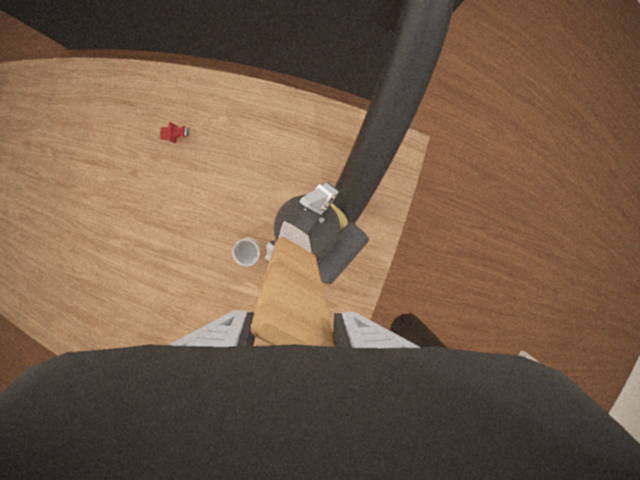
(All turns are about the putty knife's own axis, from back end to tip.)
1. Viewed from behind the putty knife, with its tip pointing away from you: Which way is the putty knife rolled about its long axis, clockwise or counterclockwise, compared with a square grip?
clockwise
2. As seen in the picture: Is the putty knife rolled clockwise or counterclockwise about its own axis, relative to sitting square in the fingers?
clockwise
